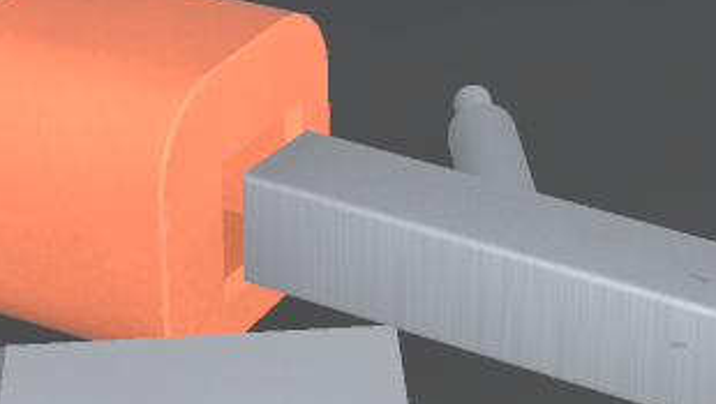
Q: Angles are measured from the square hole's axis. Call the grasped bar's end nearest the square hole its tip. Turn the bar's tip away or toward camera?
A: toward

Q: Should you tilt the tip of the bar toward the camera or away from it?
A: toward
